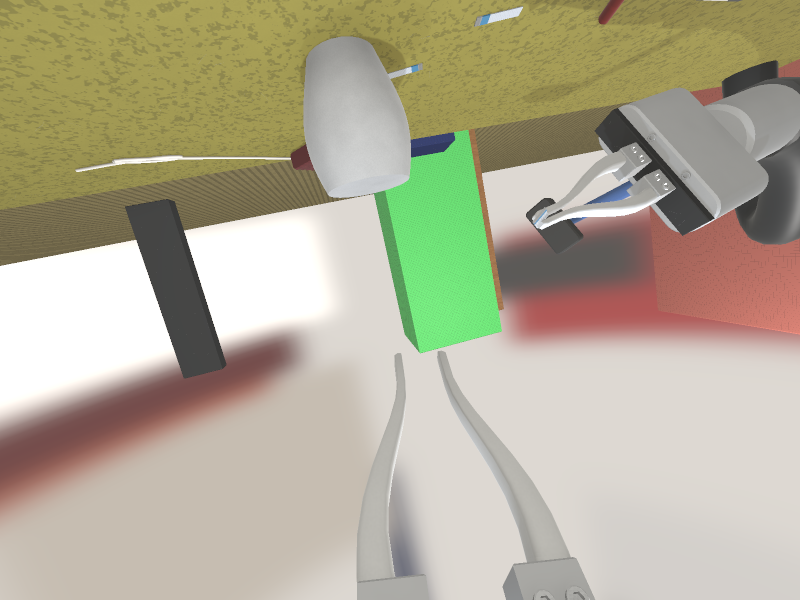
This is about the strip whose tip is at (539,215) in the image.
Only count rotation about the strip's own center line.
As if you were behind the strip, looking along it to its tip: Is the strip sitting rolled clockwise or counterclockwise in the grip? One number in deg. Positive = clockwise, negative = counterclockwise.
+17
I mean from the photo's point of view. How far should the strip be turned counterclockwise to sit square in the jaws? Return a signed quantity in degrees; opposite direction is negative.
-17
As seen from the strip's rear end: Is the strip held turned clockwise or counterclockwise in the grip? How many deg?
clockwise, 17 deg
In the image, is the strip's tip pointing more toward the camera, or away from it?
toward
